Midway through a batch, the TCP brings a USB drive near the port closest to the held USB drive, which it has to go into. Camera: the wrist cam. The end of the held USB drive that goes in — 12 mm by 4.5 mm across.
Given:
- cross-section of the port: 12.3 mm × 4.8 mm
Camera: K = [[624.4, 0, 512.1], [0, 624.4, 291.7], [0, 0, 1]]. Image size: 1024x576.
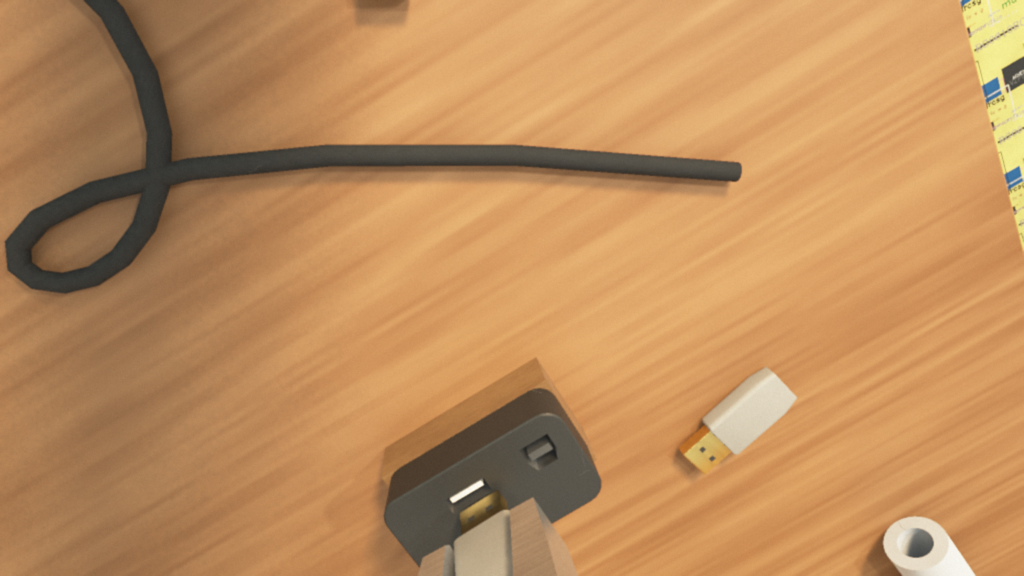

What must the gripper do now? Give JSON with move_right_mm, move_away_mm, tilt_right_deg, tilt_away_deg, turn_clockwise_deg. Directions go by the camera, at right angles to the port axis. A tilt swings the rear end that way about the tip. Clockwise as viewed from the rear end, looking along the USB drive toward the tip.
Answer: {"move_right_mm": -3.7, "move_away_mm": -2.2, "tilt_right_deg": -3, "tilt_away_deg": 2, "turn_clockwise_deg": 0}

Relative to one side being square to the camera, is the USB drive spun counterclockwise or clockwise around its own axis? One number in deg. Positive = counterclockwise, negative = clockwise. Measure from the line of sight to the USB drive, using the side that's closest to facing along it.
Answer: +25

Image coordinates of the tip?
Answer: (483, 507)

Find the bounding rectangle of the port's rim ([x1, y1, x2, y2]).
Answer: [444, 477, 492, 514]

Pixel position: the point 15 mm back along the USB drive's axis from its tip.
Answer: (488, 541)

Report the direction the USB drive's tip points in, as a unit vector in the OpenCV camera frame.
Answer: [-0.13, -0.22, 0.97]

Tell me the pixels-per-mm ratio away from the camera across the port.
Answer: 3.3

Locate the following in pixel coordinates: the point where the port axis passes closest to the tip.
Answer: (468, 501)

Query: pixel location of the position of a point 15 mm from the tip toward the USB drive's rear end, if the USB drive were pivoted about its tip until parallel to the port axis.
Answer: (485, 543)

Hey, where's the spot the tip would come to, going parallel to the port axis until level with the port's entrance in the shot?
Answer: (482, 502)
